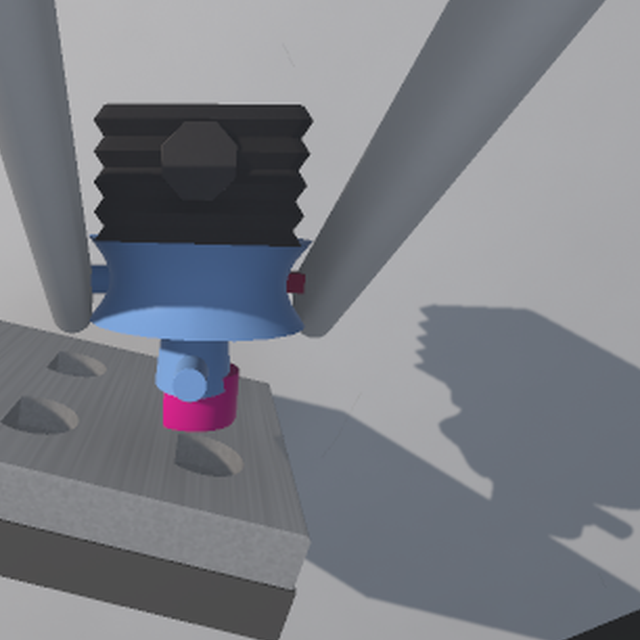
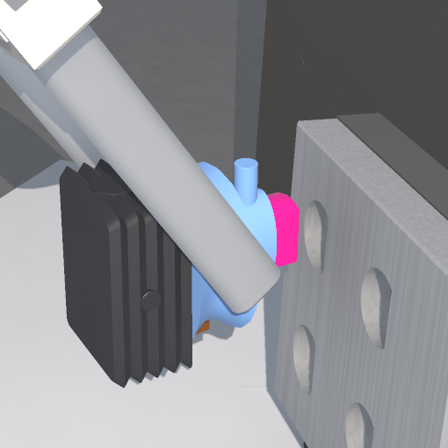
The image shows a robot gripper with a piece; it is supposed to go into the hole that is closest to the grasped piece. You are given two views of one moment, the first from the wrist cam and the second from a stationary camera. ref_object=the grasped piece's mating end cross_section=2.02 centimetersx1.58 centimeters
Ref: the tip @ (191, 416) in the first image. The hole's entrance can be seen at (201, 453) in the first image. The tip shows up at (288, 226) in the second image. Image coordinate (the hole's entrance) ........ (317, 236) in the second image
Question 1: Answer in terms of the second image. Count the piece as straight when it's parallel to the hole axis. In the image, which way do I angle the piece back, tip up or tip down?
Tip down
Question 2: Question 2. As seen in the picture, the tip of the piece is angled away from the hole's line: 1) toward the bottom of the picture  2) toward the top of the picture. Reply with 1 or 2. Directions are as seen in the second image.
2
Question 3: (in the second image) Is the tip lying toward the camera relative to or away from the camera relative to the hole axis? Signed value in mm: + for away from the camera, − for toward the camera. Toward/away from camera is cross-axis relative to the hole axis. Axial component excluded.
-7.6
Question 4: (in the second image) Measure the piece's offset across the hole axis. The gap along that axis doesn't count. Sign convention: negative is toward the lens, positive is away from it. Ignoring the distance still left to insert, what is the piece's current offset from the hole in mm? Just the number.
-7.6
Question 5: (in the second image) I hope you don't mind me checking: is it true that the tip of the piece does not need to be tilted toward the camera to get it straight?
No
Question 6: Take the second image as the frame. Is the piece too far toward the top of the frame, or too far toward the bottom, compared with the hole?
Too far toward the top
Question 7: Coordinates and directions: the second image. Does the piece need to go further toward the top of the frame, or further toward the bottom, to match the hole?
Further toward the bottom
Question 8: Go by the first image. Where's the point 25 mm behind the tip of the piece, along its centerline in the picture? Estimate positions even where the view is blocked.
(196, 306)
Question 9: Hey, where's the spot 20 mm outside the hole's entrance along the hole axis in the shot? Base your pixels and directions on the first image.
(222, 378)
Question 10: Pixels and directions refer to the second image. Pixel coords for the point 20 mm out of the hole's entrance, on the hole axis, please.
(251, 242)
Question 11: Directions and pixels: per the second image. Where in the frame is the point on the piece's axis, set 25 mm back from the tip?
(208, 247)
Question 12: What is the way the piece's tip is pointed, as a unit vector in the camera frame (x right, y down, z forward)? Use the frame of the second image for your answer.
[0.90, -0.20, 0.39]
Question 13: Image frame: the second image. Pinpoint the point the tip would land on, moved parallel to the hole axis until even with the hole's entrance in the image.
(326, 223)
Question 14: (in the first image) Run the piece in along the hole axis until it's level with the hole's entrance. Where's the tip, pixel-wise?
(179, 461)
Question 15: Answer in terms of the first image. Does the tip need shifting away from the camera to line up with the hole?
yes
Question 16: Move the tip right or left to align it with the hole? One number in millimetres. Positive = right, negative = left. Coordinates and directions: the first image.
4.5
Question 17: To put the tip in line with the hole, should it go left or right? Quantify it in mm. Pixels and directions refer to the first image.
right, 4.5 mm
